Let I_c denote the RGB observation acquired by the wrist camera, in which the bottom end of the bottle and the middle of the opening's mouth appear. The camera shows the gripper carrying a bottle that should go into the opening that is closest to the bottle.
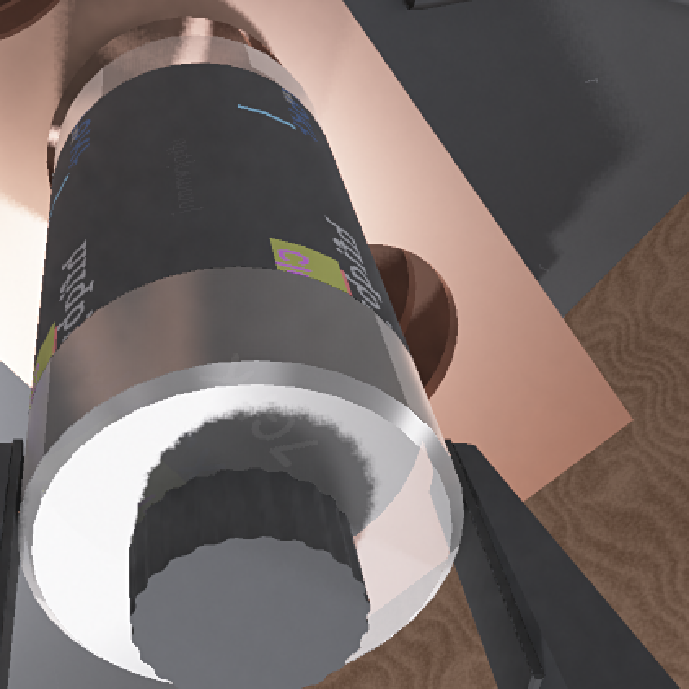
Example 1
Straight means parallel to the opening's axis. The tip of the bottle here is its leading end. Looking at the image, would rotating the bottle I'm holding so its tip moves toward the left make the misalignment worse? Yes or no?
No
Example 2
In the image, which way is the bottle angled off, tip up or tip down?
Tip up
